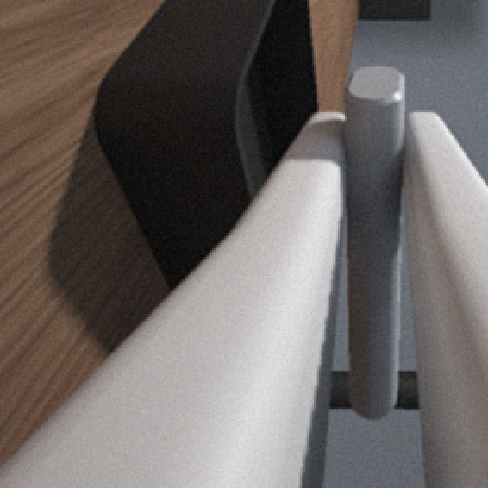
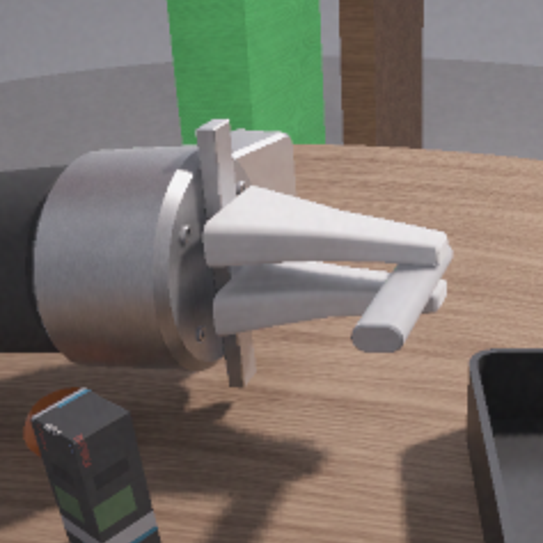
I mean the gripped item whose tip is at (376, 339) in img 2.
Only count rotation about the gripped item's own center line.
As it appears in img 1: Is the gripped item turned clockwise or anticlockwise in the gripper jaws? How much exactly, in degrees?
Clockwise, 5.4°
